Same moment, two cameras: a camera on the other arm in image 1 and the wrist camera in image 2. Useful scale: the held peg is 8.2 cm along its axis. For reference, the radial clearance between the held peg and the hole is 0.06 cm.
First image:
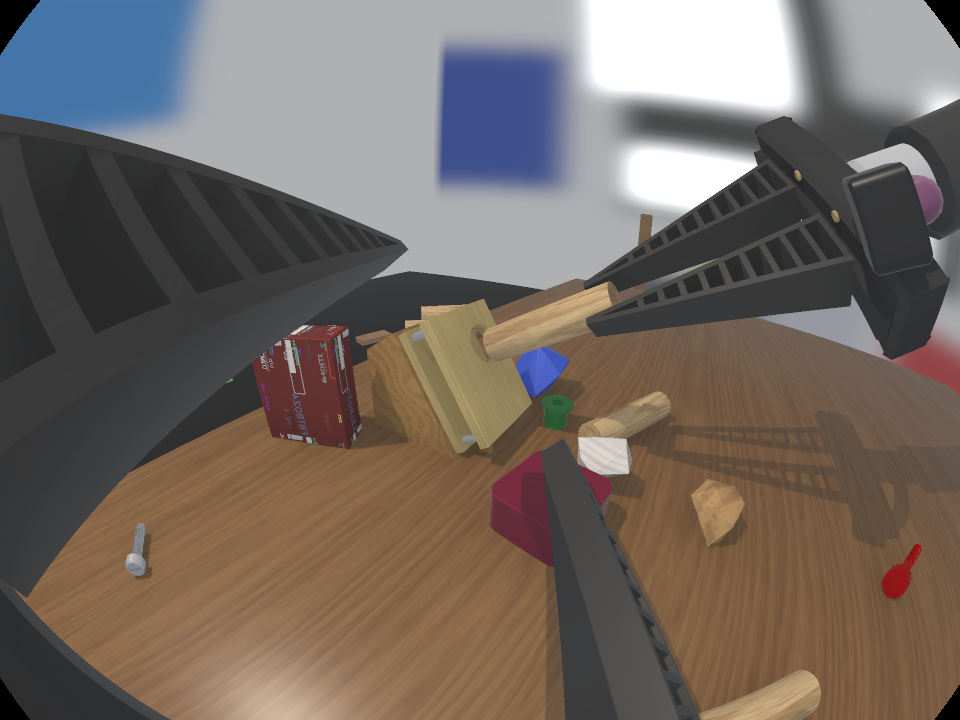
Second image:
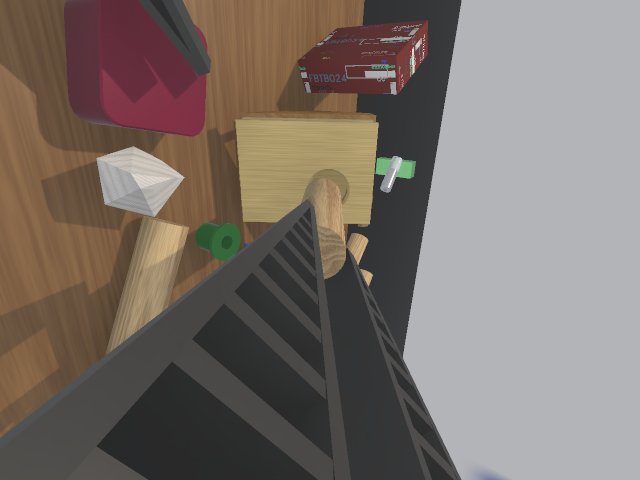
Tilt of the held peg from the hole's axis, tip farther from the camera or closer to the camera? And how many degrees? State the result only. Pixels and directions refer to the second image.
farther, 2°
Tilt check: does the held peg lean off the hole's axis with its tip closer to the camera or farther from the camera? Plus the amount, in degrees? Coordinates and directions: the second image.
farther, 2°
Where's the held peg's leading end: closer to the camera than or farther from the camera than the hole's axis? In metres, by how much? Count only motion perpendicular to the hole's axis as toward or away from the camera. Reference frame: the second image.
farther, 0.0023 m
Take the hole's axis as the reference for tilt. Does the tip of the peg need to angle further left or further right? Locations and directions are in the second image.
Further left
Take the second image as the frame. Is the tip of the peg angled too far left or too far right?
Too far right
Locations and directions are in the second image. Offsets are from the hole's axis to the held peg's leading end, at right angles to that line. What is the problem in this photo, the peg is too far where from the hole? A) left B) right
A
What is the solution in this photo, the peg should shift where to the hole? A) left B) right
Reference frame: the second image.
B
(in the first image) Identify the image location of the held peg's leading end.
(494, 344)
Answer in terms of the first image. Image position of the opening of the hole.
(484, 343)
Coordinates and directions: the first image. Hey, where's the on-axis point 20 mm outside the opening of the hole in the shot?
(509, 332)
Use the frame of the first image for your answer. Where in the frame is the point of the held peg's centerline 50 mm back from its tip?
(563, 319)
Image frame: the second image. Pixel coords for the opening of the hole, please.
(328, 190)
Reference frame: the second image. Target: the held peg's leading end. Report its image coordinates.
(322, 196)
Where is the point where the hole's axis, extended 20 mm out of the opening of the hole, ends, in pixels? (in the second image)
(329, 200)
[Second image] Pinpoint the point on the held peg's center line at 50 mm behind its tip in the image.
(319, 224)
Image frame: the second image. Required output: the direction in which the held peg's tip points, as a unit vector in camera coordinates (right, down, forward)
[0.03, -0.37, 0.93]
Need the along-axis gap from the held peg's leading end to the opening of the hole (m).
0.0047 m
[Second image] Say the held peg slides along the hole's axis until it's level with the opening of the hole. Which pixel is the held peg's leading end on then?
(322, 194)
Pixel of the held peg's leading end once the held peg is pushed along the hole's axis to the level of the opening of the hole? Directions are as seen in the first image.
(489, 346)
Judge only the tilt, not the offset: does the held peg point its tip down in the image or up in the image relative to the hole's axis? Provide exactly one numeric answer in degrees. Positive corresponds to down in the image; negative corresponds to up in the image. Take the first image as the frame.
-2
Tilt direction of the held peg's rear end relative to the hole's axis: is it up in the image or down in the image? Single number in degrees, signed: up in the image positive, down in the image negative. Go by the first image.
-2
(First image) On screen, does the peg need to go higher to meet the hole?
Yes
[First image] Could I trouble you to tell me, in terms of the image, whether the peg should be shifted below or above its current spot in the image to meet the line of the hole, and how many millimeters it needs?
Above, 3.2 mm
